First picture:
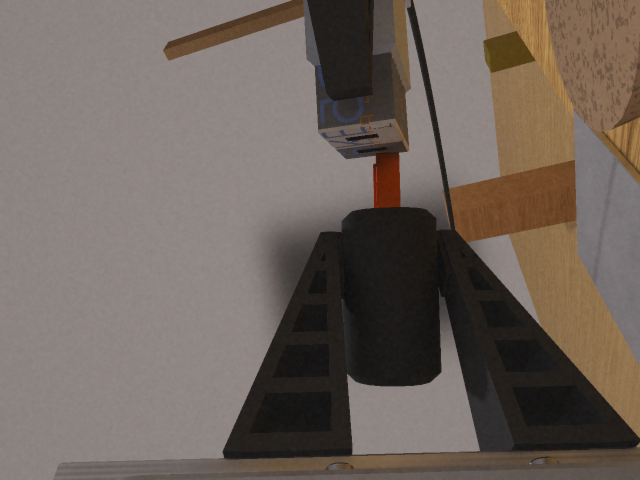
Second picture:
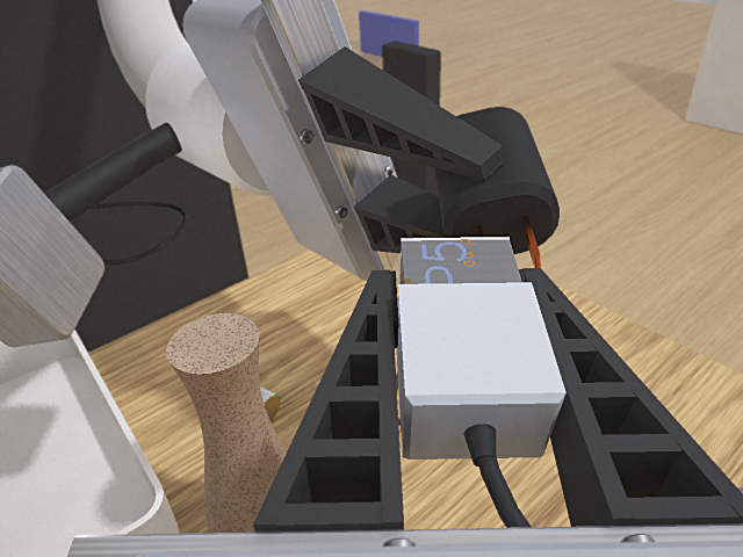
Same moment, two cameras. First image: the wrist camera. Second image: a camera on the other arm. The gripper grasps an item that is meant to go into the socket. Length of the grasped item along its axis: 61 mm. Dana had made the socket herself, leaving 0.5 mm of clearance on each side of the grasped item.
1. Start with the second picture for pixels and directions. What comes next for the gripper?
Swing the item's back end 2° away from the camera, pivoting on its tip. Twist it 14° counterclockwise, as seen from its back end. Shift the item 14.8 mm left and 6.3 mm toward the camera. Then guide it straight in.
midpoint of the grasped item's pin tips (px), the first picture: (385, 158)
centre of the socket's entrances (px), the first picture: (367, 144)
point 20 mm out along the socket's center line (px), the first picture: (372, 221)
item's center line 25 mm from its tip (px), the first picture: (387, 245)
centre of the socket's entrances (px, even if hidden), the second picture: (451, 264)
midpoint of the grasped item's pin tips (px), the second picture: (513, 268)
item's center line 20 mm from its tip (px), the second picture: (500, 219)
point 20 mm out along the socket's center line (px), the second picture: (443, 217)
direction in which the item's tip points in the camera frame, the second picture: [0.02, 0.70, -0.71]
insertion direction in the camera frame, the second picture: [0.02, 0.67, -0.74]
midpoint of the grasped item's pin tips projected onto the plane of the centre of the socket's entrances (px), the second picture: (513, 269)
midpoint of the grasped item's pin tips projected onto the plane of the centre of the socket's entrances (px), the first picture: (385, 157)
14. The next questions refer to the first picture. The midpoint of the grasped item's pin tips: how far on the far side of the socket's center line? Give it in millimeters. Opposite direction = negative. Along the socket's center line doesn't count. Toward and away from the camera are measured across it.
15.4
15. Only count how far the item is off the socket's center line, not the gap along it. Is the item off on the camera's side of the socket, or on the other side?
the other side
